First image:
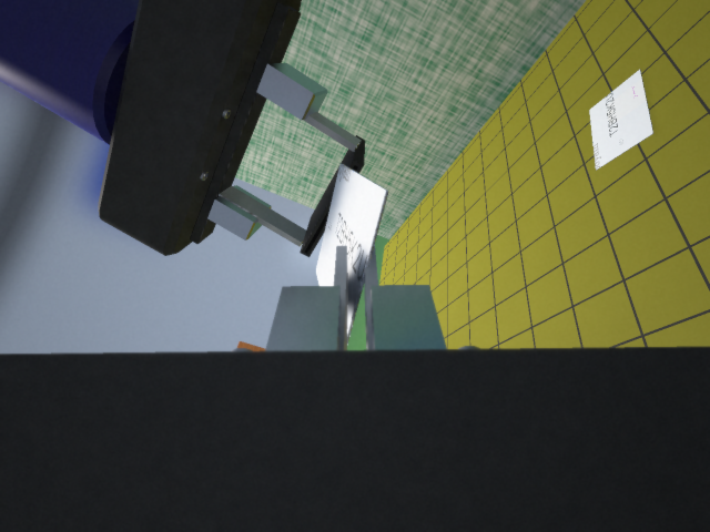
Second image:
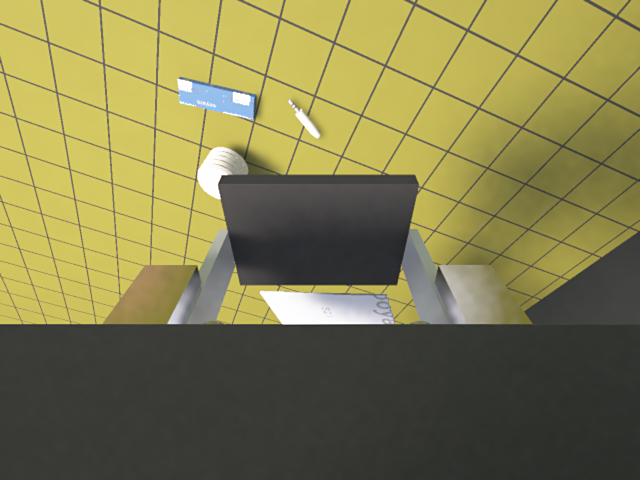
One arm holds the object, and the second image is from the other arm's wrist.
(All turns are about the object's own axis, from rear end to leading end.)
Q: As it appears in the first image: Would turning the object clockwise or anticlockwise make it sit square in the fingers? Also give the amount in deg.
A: 15° anticlockwise
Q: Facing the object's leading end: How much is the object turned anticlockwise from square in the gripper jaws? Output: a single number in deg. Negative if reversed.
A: 15
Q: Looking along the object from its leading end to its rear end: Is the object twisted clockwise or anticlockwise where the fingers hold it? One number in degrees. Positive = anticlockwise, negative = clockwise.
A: 15
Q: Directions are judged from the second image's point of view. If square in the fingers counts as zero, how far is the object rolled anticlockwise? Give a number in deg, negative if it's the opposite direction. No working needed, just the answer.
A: 15
